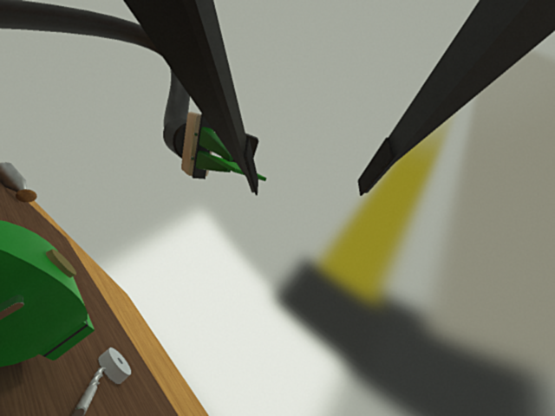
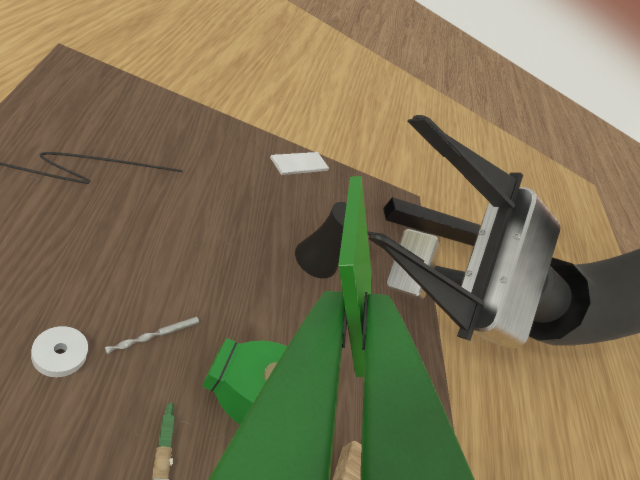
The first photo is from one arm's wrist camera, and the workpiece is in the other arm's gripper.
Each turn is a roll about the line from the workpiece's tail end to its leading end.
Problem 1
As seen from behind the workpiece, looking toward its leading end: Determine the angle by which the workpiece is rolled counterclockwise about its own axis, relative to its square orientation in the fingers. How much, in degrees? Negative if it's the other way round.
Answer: +8.6
